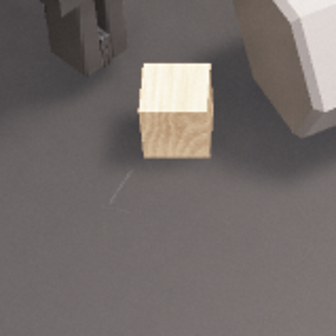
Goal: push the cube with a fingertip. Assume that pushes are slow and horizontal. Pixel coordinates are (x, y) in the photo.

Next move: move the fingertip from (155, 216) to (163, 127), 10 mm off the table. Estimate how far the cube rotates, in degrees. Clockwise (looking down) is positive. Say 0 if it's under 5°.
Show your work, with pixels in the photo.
In the photo, it goes mostly up.
The center of mass is at (176, 110). Projected to the push's height, it's at (177, 114).
The push's line passes left of the center of mass.
Pushing up, left of the center of mass, turns it clockwise.
Answer: 41
